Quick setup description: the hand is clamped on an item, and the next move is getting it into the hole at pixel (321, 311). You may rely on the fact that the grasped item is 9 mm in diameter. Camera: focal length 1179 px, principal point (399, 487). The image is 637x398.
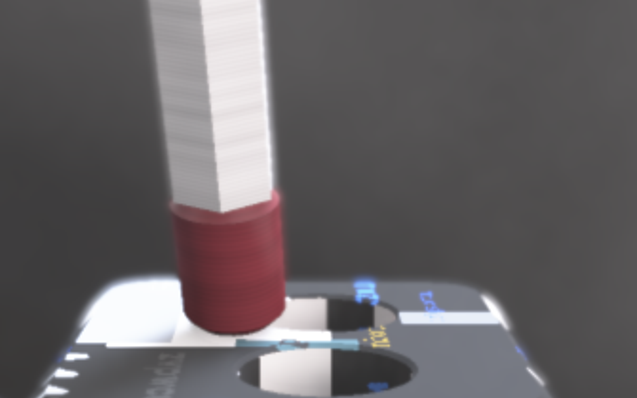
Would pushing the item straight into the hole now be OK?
No. Tilt the item's rear end 3° to the right and 15° away from the viewer, pivoting on its leading end. Shift the item 7.7 mm to the right and 5.5 mm away from the viewer. Then push it straight in.
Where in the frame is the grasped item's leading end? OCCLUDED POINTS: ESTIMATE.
(235, 316)
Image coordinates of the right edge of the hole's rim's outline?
(395, 311)
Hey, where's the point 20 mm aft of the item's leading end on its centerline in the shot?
(214, 89)
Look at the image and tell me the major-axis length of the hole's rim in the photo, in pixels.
149 px
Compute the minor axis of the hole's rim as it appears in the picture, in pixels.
37 px
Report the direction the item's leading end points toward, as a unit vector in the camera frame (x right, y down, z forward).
[0.00, 0.79, 0.61]
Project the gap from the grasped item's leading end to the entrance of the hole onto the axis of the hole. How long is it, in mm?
1.0 mm
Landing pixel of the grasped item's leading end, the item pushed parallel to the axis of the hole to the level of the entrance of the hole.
(235, 327)
